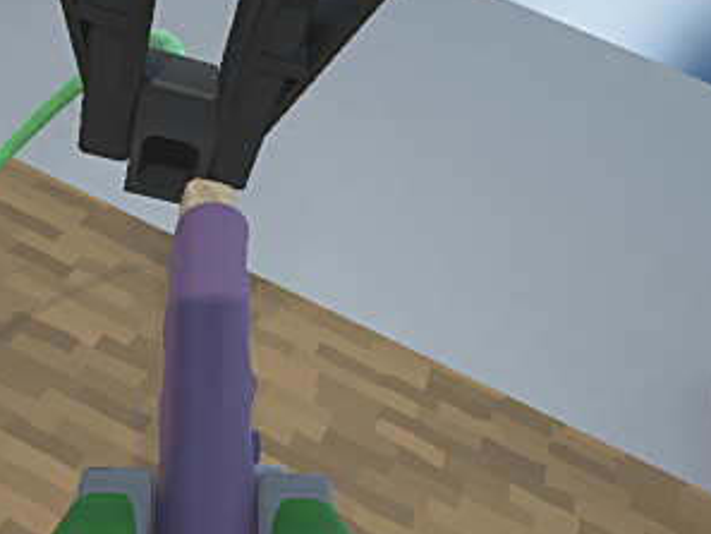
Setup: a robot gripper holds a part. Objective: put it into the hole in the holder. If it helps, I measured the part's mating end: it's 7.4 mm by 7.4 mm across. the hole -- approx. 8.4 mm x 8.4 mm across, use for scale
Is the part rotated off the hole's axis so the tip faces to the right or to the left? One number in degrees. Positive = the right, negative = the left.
-1
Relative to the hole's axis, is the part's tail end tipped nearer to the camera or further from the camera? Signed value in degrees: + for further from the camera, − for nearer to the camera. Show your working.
Tip at (207, 197)
30 mm back along its center line: (204, 370)
If it were straight, that would be at (201, 349)
The difference has a component of 21.6 px further from the camera
At about 5.78 px/mm, that's 21.6 / 5.78 = 3.7 mm
Its tail end leans asin(3.7 / 30) = 7° that way, so its tip points nearer to the camera
=> 7
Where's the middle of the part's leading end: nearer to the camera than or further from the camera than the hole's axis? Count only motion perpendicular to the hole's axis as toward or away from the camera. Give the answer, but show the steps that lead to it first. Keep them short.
Tip at (207, 197), hole at (167, 166)
Gap along the axis ≈ 3.3 mm
Pushed straight in, it lands at (207, 184)
Its miss has a component of 14.1 px further from the camera
Scale that way ≈ 6.26 px/mm
Offset = 14.1 / 6.26 = 2.3 mm
=> Further
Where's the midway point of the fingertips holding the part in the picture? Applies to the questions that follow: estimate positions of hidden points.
(204, 493)
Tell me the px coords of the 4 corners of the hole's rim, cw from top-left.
(144, 132), (203, 147), (189, 198), (134, 185)
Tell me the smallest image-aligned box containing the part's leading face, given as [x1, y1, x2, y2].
[182, 176, 232, 217]
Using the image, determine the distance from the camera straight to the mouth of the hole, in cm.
10.1 cm
